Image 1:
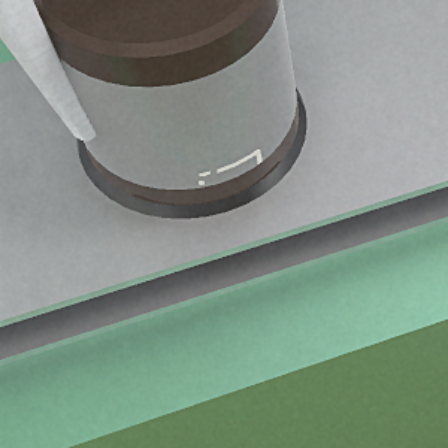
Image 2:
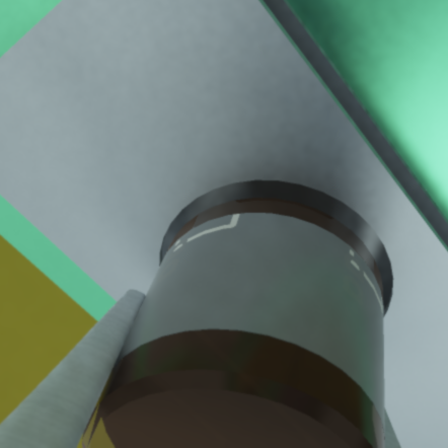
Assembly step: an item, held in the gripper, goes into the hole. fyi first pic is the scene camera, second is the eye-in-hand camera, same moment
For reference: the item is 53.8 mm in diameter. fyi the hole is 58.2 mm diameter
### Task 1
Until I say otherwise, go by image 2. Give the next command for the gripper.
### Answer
It's lined up and straight, so slide it straight in.
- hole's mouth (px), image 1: (192, 127)
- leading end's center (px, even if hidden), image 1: (193, 126)
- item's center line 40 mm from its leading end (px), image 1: (163, 7)
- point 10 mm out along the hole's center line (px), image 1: (185, 100)
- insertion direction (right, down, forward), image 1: [-0.02, 0.51, 0.86]
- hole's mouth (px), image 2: (274, 281)
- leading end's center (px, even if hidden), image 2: (272, 286)
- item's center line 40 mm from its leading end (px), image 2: (243, 420)
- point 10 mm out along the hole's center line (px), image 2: (268, 309)
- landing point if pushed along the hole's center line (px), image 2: (273, 283)
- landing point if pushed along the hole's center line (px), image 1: (194, 128)
